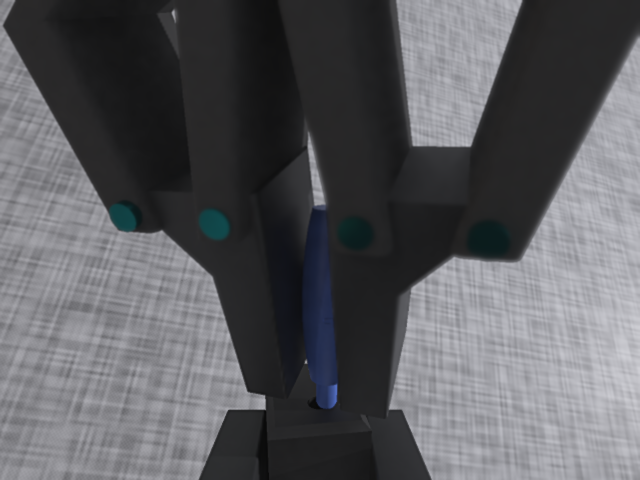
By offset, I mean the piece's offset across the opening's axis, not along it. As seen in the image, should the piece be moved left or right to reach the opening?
Left
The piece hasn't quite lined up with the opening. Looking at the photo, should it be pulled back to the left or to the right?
It should be pulled back to the left.
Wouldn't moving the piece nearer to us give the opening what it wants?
No
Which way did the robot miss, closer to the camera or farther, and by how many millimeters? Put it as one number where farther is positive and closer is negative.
-0.6 mm
